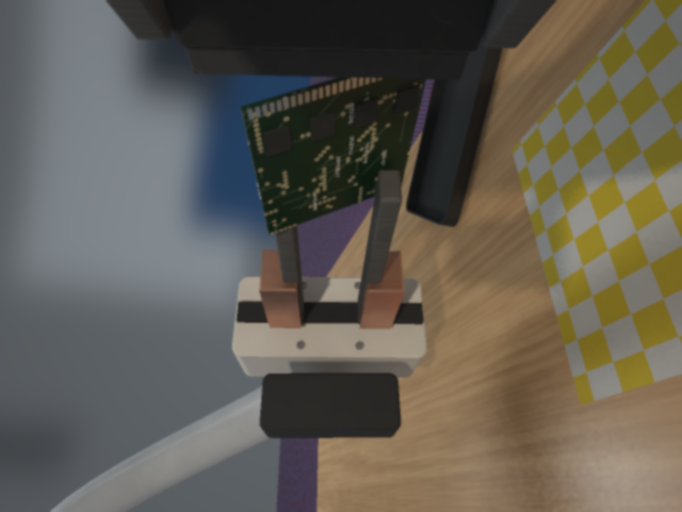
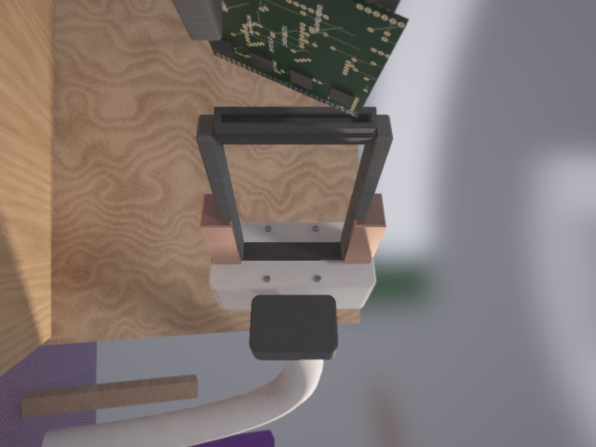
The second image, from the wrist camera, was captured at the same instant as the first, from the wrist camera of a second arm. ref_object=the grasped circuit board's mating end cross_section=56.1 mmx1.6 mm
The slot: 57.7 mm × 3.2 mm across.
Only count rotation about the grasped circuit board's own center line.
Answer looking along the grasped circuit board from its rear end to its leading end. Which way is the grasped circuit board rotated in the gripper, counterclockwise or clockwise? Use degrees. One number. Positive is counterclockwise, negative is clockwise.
-24.1
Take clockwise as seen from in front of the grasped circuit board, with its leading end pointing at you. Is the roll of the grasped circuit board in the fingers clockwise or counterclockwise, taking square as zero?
Counterclockwise
